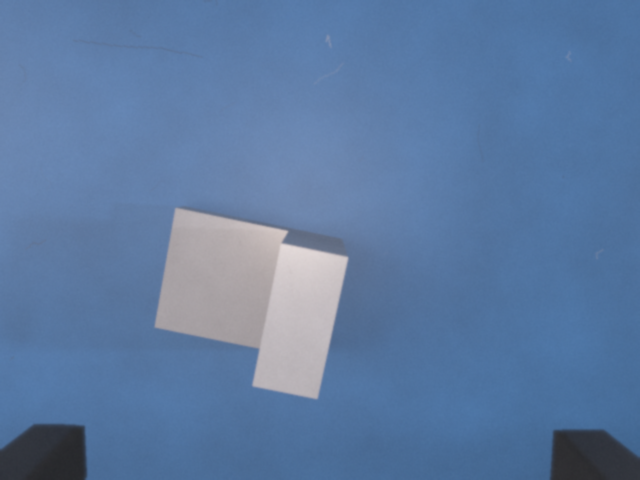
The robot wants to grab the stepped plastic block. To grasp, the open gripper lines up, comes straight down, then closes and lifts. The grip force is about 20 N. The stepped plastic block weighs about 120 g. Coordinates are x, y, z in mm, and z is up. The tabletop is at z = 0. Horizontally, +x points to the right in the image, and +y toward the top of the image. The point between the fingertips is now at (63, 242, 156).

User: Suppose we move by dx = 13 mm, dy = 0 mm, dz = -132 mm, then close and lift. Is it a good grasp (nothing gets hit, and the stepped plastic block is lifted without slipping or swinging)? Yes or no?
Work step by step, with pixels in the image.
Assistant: Open fingertips: (243, 299) and (453, 301)
Their height above the table: 24 mm
Way in: clear.
The fingers overlap it by 35 mm from their tips.
Width at the pads: 26 mm
Once gripped, the pads press on it head-on.
Weight: about 120 g
Center of mass: (273, 294), 14 mm horizontally from the middle of where it's gripped
The pads can hold that.
Answer: Yes
